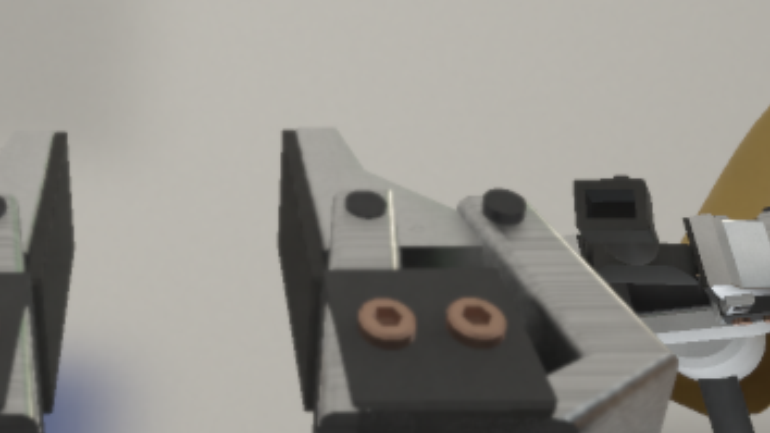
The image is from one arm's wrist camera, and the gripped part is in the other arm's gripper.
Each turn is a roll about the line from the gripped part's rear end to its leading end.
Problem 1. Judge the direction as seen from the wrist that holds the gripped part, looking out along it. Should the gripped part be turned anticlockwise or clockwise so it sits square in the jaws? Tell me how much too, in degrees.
8.9° clockwise
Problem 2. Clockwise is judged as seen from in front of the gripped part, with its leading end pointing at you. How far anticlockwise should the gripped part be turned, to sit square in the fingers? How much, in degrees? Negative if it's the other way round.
8.9
